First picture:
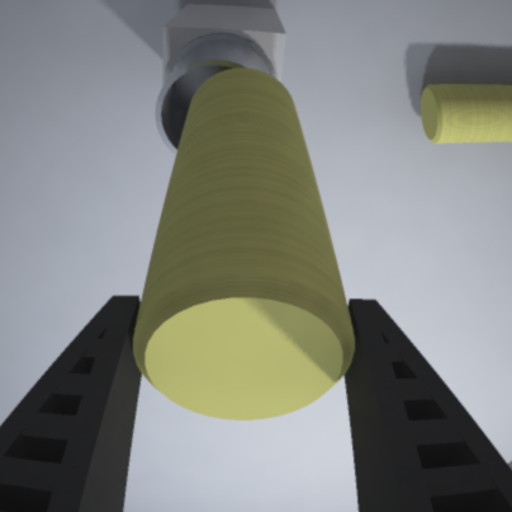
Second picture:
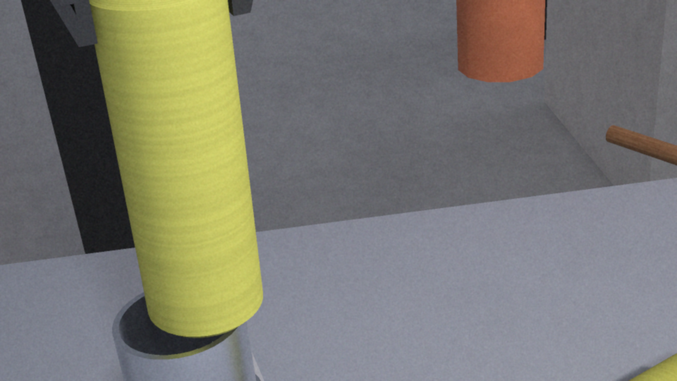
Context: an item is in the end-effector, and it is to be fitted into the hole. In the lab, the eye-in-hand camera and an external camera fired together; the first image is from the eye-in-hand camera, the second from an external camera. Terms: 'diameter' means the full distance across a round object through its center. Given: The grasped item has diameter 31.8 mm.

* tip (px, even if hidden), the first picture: (242, 116)
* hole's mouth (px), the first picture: (214, 116)
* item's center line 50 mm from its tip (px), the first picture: (242, 205)
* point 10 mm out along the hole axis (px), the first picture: (212, 129)
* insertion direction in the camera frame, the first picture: [0.01, -0.69, 0.72]
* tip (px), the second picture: (206, 306)
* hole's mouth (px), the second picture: (178, 317)
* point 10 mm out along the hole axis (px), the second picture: (172, 287)
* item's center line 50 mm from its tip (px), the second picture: (181, 145)
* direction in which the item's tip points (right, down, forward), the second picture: [0.06, 0.87, 0.49]
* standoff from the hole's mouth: 0.05 cm
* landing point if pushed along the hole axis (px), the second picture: (207, 307)
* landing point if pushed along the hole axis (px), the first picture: (242, 115)

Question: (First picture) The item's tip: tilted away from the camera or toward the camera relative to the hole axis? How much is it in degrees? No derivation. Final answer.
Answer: toward, 1°

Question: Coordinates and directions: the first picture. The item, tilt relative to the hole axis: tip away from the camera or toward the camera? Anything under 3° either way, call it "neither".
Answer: neither

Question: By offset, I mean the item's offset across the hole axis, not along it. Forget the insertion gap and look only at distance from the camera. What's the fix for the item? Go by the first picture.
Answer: Move it away from the camera.

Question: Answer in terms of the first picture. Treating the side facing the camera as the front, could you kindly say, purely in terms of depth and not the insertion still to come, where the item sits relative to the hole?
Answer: In front of it

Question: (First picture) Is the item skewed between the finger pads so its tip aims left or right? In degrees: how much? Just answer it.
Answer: left, 1°

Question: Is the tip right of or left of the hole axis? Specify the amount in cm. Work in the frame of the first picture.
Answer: right, 0.81 cm

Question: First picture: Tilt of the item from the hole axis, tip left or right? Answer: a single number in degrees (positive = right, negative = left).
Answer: -1

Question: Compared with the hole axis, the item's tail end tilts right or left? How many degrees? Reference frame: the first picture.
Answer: right, 1°
